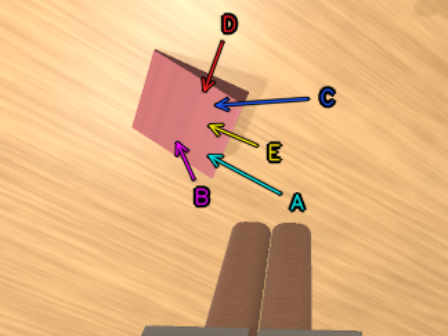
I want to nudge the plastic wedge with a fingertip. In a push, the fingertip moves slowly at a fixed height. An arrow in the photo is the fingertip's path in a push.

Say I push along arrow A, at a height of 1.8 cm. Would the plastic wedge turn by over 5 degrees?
Yes
